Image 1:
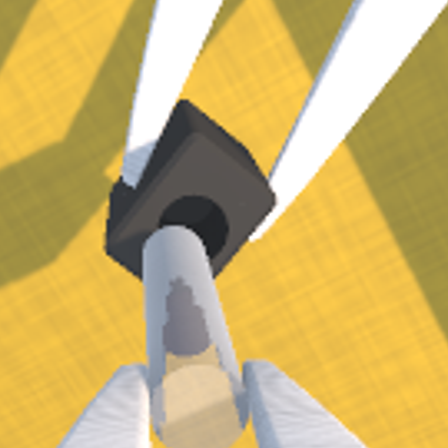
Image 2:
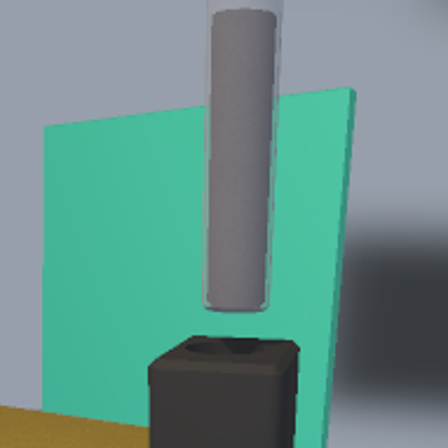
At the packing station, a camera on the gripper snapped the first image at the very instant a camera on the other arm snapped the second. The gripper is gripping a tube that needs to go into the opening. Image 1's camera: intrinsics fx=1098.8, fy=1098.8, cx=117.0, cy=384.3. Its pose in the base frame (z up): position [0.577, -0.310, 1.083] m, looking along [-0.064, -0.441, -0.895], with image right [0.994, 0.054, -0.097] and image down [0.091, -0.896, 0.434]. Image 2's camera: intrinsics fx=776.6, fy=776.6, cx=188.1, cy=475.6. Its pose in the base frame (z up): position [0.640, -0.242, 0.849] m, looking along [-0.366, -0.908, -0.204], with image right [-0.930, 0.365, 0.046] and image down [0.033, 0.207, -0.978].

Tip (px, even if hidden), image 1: [173, 256]
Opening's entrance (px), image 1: [192, 230]
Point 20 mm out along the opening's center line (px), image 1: [197, 251]
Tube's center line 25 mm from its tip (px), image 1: [178, 284]
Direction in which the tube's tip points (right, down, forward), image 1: [0.01, -0.34, 0.94]
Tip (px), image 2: [235, 309]
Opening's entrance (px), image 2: [224, 348]
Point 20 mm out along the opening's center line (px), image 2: [227, 245]
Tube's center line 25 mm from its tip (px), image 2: [239, 180]
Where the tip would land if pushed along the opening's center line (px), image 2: [234, 343]
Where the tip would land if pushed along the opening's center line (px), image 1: [172, 248]
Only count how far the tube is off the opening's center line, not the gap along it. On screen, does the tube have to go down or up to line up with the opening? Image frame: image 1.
Up
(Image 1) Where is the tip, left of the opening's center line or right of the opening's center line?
Left
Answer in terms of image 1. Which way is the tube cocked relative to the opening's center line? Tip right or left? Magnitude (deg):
0 degrees
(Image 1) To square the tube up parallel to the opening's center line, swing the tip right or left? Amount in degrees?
0 degrees
